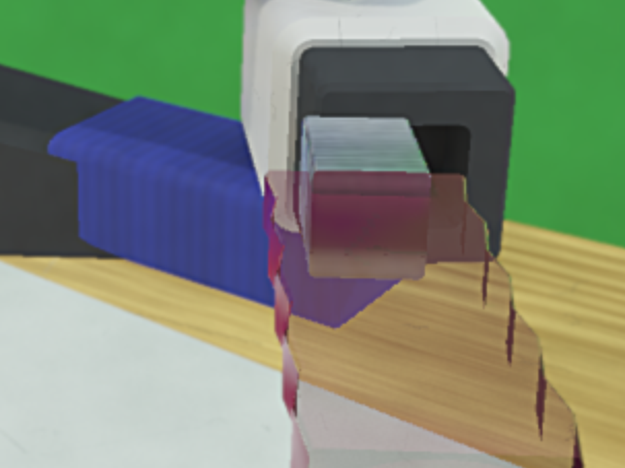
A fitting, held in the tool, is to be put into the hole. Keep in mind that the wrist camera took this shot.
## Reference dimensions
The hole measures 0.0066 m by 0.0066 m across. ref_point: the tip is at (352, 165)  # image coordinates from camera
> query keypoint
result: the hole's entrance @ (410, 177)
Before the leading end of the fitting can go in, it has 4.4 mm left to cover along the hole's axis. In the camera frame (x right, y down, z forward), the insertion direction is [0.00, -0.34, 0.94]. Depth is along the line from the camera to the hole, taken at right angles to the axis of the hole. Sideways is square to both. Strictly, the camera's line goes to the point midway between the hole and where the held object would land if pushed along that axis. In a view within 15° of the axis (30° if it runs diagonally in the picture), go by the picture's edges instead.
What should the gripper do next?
Swing the fitting's rear end 2 degrees right and 5 degrees away from the camera, pivoting on its tip. Move the fitting 2.7 mm right and 4.3 mm away from the camera. Then push it straight in.
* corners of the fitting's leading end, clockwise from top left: (302, 115), (408, 117), (402, 216), (298, 213)
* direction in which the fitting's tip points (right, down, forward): [0.08, -0.28, 0.96]
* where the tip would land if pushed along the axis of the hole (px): (339, 135)
